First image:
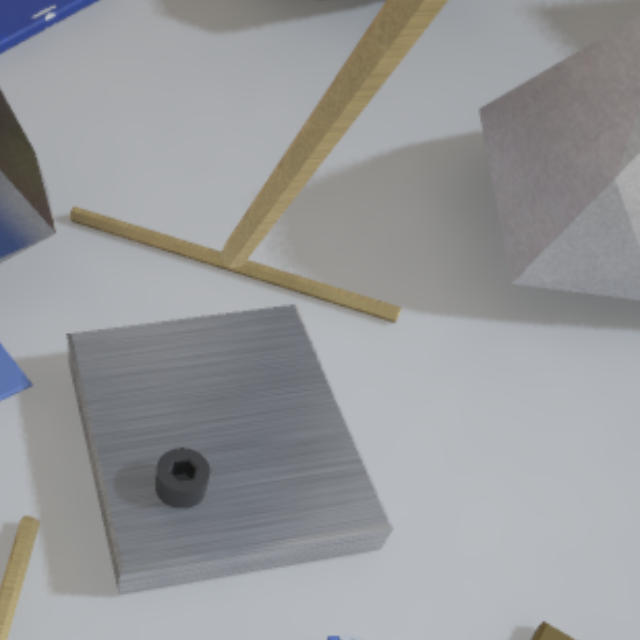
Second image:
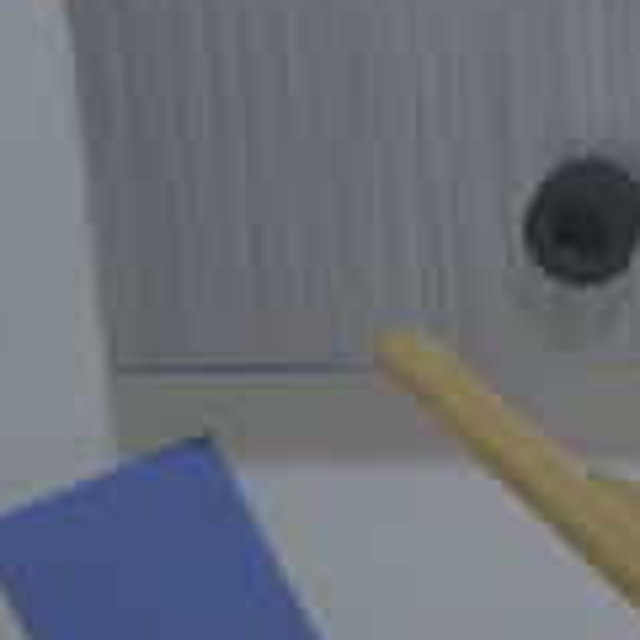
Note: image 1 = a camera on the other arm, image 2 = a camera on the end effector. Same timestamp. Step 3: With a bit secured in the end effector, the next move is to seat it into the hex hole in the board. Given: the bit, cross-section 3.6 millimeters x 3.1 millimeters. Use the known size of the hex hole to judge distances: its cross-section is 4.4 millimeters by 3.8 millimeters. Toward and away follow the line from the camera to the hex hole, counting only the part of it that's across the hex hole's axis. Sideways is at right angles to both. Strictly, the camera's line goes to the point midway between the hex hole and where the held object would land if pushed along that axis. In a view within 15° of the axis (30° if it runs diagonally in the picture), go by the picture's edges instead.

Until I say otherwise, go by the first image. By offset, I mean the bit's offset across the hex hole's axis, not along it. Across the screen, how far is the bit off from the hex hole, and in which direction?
2.1 mm to the right
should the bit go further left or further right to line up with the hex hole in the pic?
further left
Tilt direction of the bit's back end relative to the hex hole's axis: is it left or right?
right
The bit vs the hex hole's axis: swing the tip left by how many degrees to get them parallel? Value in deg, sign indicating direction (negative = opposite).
-11
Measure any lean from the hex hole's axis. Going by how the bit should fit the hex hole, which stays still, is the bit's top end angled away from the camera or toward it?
The top end is angled 27 degrees toward the camera.
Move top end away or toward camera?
away
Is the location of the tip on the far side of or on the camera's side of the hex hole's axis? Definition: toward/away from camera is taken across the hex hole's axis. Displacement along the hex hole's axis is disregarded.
far side
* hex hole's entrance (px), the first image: (183, 469)
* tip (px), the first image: (232, 255)
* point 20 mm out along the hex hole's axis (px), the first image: (195, 390)
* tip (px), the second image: (402, 351)
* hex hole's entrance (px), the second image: (580, 232)
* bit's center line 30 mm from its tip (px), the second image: (572, 503)
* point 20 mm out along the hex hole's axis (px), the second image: (538, 316)
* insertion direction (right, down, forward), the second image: [0.00, -0.29, 0.96]
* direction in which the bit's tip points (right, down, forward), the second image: [-0.49, -0.23, 0.84]
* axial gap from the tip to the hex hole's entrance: 39.4 mm
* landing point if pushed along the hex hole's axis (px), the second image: (510, 178)
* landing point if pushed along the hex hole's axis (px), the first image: (200, 440)
